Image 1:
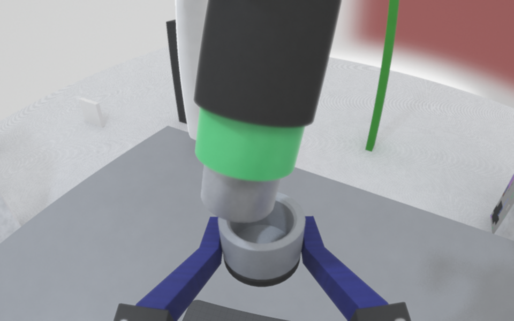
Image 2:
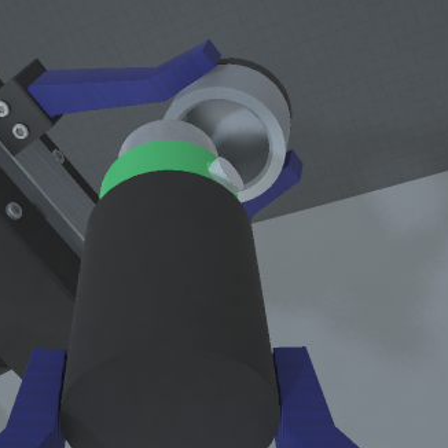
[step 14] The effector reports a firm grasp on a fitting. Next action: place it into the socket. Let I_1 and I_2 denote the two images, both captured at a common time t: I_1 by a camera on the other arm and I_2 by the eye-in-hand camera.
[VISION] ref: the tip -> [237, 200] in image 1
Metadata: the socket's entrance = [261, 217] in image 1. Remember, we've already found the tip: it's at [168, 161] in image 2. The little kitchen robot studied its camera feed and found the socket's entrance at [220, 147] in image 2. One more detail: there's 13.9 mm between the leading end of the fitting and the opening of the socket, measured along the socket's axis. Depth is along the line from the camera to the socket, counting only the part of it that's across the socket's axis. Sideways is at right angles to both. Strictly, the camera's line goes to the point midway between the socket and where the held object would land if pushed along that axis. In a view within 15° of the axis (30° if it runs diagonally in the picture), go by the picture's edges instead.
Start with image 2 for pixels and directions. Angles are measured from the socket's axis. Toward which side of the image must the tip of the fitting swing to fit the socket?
Right

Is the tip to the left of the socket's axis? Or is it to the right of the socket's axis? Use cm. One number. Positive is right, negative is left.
-1.01

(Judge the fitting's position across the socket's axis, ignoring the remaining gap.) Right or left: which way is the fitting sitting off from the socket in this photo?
left
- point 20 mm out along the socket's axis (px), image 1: [261, 172]
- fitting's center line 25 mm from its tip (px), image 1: [250, 126]
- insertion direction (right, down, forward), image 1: [0.02, 0.84, 0.54]
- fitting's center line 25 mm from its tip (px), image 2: [168, 224]
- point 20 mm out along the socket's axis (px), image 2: [206, 185]
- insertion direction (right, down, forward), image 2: [0.23, -0.48, 0.84]
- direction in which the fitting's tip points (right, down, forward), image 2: [0.01, -0.55, 0.83]
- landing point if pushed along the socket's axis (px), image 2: [180, 137]
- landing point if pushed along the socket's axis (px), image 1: [239, 230]
